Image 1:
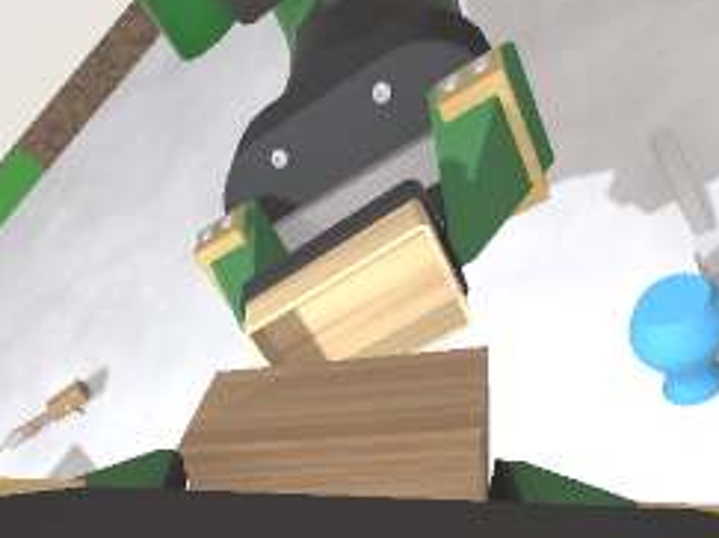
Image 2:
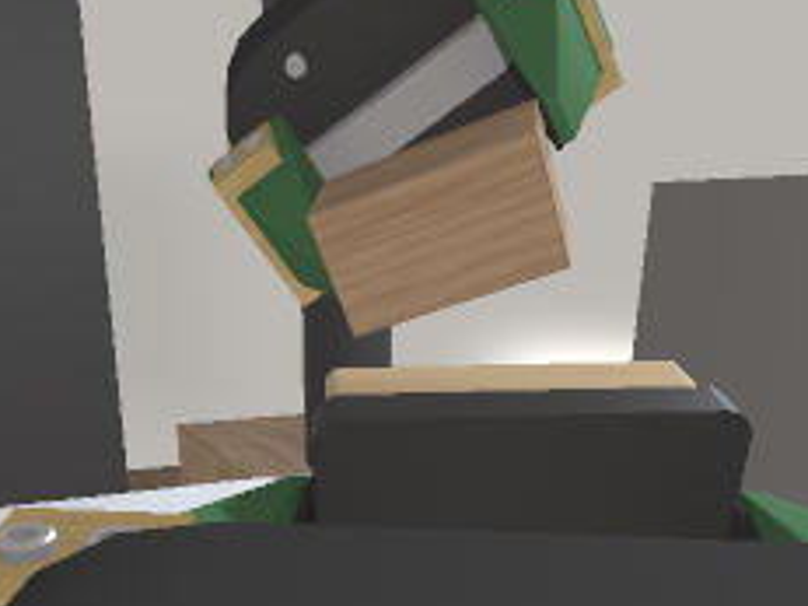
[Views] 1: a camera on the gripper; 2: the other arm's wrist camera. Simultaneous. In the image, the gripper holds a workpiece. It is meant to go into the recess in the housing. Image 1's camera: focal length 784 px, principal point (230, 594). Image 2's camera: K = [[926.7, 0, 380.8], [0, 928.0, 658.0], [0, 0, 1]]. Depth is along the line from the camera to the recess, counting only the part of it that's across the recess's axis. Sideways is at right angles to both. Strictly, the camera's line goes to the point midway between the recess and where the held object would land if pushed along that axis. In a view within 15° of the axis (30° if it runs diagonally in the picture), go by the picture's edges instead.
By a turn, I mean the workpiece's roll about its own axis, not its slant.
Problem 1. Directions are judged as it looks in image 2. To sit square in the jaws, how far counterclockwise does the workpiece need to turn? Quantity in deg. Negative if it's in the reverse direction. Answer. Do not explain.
12
